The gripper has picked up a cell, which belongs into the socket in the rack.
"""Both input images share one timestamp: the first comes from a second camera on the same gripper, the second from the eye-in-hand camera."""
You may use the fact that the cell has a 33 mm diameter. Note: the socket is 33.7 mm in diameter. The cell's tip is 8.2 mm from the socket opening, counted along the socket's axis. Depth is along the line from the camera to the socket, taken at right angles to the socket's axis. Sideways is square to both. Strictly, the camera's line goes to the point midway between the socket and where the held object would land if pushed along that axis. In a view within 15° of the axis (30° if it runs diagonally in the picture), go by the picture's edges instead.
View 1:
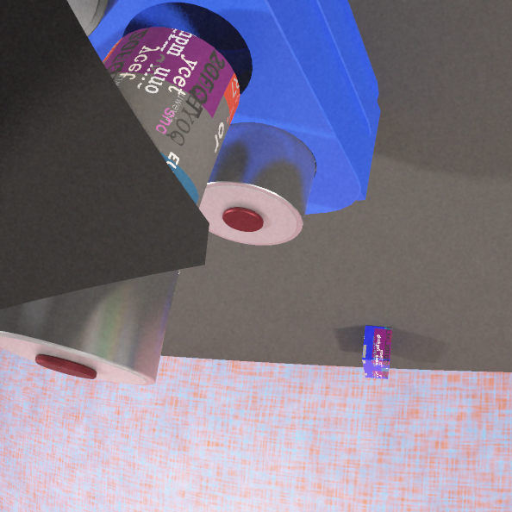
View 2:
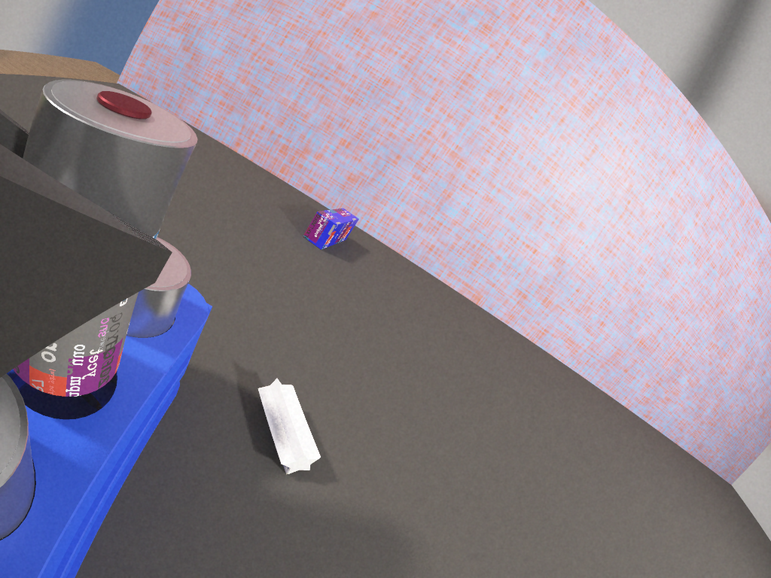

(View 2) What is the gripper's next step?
It's lined up and straight, so slide it straight in.
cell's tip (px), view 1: (171, 84)
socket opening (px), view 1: (184, 60)
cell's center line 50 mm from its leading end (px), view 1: (81, 300)
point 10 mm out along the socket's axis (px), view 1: (167, 90)
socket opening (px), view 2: (61, 367)
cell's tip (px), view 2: (62, 345)
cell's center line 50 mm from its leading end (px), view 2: (103, 160)
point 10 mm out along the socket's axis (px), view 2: (63, 340)
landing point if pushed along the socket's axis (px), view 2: (60, 367)
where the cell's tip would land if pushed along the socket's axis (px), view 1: (185, 60)

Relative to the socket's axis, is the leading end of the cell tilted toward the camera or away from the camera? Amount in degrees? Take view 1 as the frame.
0°
